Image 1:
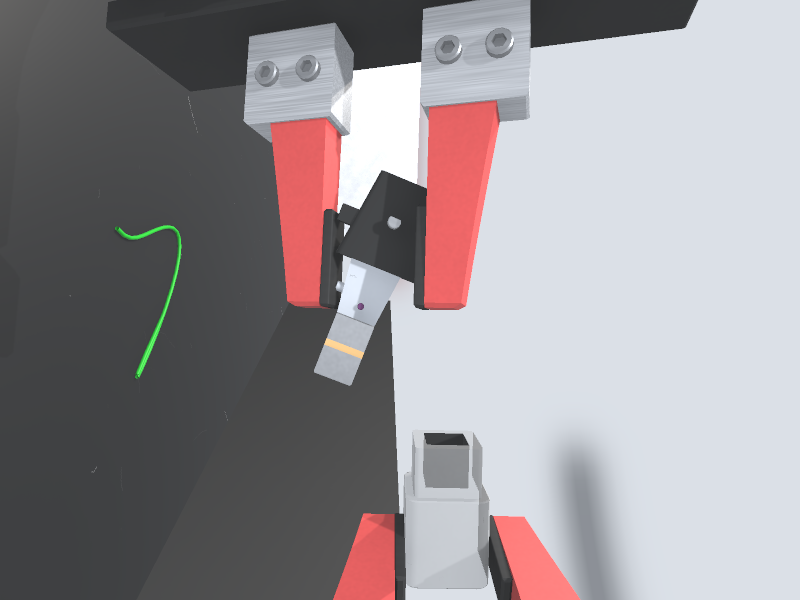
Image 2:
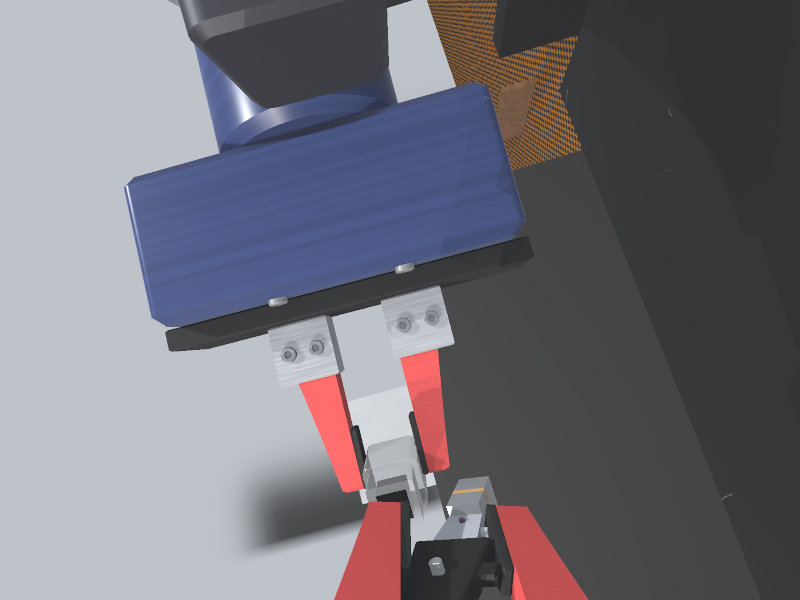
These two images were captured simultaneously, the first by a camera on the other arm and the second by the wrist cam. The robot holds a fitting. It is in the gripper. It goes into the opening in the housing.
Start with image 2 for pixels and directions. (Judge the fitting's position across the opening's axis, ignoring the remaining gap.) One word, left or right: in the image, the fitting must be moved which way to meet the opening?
left
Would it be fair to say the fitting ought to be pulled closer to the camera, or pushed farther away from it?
pushed
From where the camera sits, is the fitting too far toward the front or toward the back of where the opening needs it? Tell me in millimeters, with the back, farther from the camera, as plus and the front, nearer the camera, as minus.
-8.9 mm
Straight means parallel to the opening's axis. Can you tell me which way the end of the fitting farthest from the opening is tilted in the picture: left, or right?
Left
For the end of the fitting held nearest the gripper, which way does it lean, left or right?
left
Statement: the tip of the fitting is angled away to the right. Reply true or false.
true
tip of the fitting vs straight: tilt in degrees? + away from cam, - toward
-2°
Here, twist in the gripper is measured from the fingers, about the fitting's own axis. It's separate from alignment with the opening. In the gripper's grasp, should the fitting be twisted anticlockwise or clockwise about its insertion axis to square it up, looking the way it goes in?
Clockwise
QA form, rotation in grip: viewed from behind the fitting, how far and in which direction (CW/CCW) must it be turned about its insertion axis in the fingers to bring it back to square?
21° CW
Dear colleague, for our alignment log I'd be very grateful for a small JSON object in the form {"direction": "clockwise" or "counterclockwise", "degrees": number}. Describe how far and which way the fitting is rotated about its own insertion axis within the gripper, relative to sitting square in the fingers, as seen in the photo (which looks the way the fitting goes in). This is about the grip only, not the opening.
{"direction": "counterclockwise", "degrees": 21}
